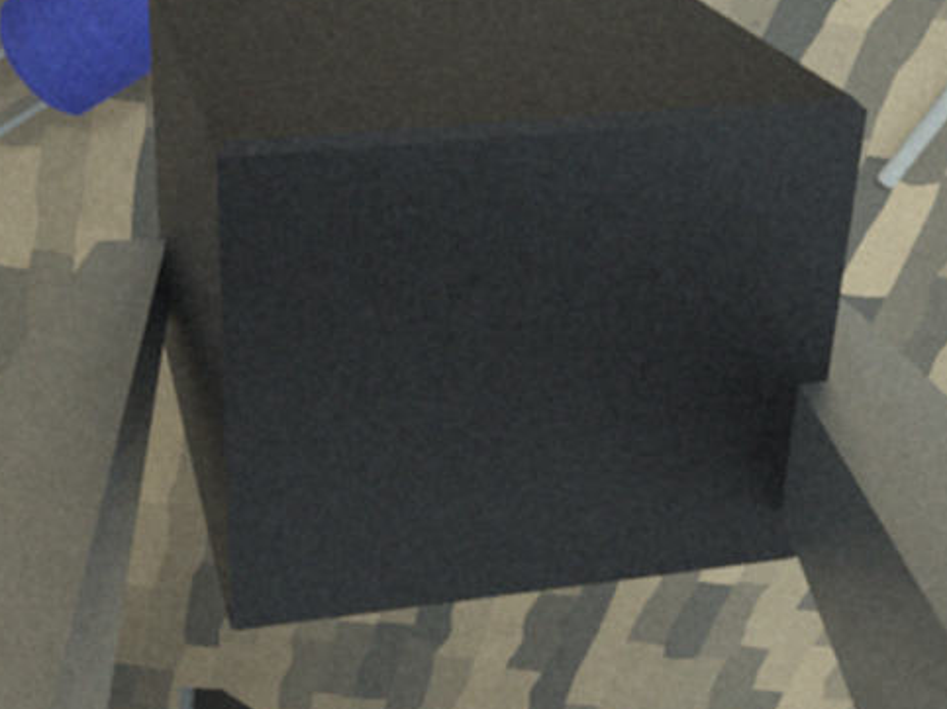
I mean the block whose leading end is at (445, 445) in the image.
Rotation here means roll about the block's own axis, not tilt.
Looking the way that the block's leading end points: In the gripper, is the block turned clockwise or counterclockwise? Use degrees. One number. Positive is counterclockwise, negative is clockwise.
11.6
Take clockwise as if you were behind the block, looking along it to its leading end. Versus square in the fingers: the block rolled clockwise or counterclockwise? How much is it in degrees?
counterclockwise, 11.6°
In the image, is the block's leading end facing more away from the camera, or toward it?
away
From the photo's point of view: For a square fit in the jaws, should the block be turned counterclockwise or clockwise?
clockwise
